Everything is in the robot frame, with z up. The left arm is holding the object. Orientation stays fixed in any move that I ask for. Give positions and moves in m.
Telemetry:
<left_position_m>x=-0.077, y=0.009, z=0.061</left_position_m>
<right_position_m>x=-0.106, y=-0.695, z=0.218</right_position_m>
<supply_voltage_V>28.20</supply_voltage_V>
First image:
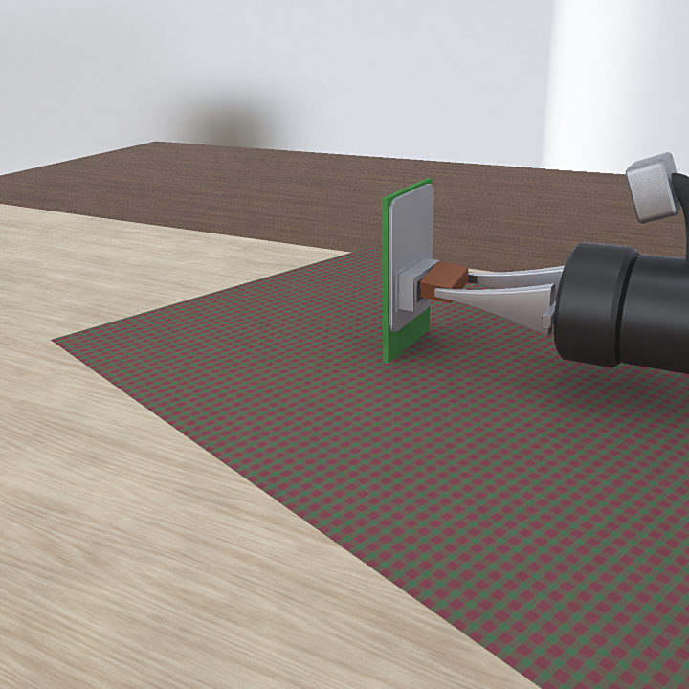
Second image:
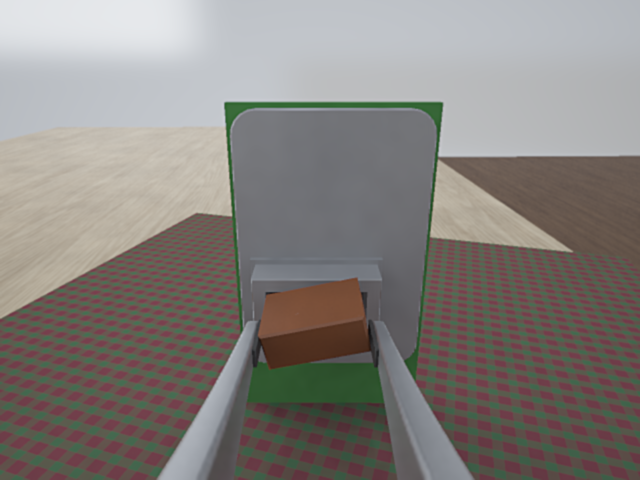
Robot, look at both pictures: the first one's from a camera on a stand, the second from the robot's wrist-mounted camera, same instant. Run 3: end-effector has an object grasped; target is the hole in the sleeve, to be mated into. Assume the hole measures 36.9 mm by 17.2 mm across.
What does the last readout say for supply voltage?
28.20 V
